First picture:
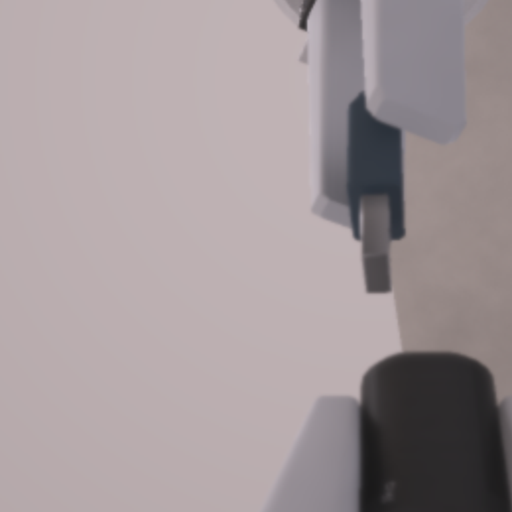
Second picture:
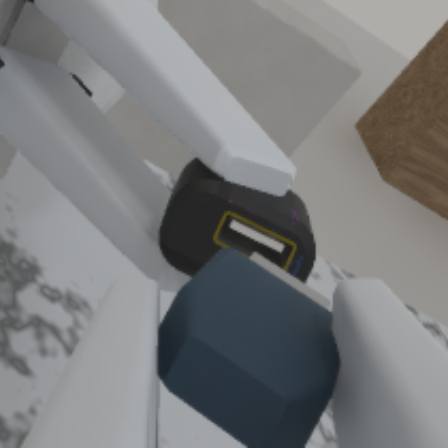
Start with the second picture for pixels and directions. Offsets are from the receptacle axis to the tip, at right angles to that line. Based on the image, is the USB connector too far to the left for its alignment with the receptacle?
No

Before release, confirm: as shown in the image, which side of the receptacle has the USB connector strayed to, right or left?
Right

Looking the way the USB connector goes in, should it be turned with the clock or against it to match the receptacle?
Against it

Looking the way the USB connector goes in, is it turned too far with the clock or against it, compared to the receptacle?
With it

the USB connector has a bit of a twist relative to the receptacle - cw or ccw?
cw

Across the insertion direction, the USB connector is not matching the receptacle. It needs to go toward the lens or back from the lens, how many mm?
Back from the lens, 2 mm.

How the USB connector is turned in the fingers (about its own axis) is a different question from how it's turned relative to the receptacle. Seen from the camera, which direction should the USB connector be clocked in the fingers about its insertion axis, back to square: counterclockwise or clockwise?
counterclockwise

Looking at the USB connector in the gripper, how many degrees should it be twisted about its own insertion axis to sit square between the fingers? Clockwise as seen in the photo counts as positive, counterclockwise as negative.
-29°

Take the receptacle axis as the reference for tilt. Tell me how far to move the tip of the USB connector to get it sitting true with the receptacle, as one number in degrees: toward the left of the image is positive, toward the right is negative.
11°

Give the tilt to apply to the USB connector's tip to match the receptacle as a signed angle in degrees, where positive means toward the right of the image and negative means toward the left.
-11°

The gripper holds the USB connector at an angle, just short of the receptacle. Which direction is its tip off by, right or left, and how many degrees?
Right, 11 degrees

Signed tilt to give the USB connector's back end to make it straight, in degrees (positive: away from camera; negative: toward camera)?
+6°

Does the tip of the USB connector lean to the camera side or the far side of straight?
It leans to the far side, by 6°.

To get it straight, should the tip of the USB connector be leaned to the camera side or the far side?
Lean it 6° to the camera side.
